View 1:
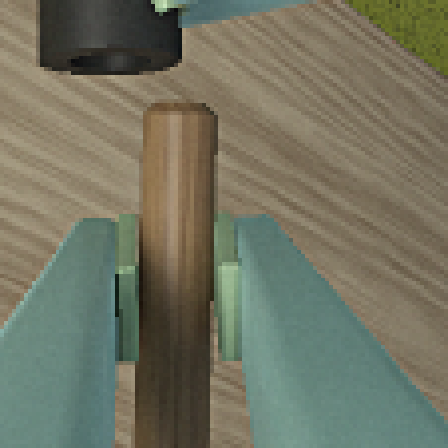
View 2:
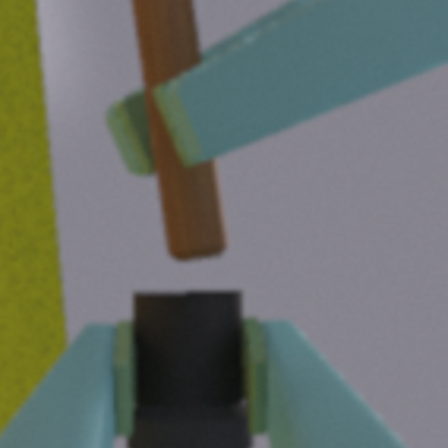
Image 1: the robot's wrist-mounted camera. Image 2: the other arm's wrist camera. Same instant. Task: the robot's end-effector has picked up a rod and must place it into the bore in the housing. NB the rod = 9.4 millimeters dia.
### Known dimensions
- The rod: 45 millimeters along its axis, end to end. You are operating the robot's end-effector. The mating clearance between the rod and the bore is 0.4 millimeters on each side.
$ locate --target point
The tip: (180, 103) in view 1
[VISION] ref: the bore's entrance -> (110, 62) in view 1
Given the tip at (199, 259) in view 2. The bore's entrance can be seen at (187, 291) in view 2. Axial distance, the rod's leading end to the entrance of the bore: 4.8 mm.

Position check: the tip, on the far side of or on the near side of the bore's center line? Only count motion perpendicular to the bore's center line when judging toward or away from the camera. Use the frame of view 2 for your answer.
Near side
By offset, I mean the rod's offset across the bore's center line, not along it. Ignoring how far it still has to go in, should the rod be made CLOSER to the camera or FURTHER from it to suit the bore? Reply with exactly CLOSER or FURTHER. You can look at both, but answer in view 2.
FURTHER
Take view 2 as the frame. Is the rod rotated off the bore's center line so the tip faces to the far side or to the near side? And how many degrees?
Far side, 1 deg
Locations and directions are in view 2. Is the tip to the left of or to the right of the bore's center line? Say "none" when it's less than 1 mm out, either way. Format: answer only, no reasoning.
Right
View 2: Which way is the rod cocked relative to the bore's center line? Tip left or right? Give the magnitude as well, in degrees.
Right, 7 deg
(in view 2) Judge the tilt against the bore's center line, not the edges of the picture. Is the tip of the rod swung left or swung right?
It's swung right.
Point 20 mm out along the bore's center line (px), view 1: (112, 224)
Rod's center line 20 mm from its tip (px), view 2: (180, 129)
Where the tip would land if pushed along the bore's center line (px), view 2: (200, 290)
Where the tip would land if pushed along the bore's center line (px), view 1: (179, 65)
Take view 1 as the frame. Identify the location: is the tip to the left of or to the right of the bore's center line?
Right
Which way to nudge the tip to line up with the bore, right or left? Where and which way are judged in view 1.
Left
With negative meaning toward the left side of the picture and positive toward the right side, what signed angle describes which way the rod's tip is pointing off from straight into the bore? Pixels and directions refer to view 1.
+3°
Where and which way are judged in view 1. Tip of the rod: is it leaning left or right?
Right.
